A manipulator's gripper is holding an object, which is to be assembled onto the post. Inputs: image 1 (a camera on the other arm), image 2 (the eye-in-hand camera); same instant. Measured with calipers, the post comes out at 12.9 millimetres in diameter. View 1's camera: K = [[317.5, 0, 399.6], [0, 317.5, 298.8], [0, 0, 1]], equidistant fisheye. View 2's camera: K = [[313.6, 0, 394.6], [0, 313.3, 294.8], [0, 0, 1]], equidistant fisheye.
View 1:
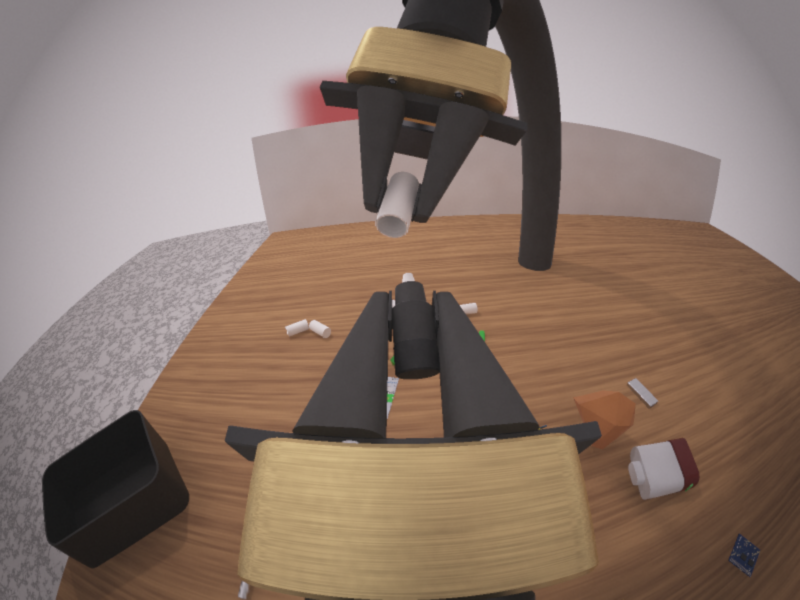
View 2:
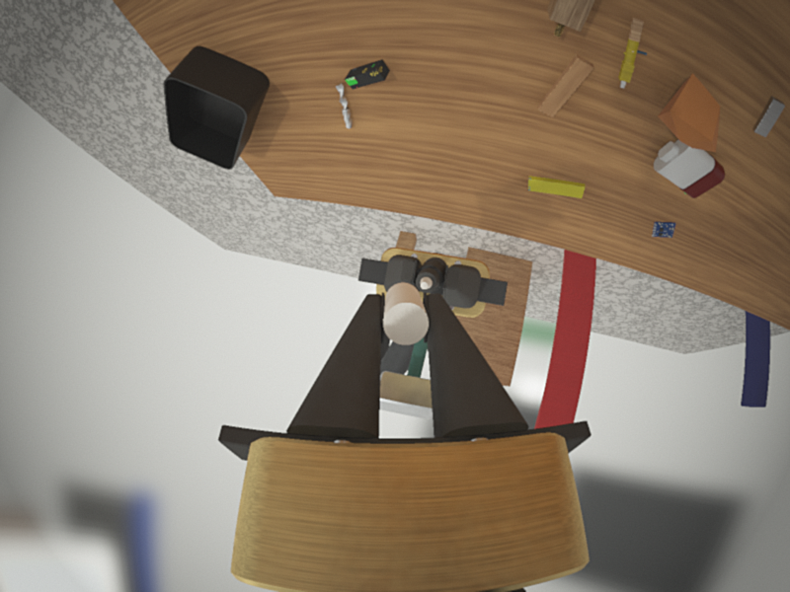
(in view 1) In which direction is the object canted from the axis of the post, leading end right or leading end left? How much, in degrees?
left, 15.0 deg
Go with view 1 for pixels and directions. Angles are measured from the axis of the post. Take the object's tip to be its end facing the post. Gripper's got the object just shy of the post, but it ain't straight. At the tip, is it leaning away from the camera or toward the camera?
Toward
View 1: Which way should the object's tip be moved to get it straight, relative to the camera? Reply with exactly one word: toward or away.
away
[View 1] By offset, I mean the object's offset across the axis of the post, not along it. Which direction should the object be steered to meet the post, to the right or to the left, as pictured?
It should be steered to the right.
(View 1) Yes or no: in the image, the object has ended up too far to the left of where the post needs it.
Yes
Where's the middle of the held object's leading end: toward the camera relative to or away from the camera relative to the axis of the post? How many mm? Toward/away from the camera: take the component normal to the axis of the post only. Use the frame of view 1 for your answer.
toward, 1 mm
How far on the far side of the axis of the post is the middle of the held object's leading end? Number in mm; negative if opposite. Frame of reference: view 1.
-1
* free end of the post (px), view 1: (407, 275)
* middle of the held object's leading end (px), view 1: (391, 226)
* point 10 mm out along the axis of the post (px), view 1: (405, 255)
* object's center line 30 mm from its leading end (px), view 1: (403, 187)
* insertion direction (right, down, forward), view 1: [0.08, 0.89, -0.45]
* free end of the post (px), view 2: (424, 285)
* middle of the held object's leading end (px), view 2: (402, 299)
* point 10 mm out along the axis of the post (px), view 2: (420, 290)
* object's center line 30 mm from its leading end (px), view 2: (405, 321)
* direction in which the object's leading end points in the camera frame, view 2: [-0.01, -0.24, 0.97]
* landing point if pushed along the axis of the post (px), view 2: (414, 285)
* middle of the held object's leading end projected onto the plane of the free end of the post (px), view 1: (395, 275)
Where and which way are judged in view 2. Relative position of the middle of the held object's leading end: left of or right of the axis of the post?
left
